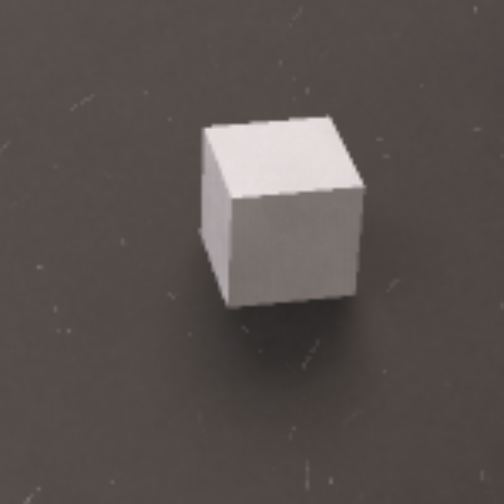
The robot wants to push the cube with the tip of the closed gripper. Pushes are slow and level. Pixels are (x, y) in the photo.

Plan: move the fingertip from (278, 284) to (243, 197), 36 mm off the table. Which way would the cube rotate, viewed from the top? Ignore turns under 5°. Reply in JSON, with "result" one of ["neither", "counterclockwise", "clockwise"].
{"result": "clockwise"}
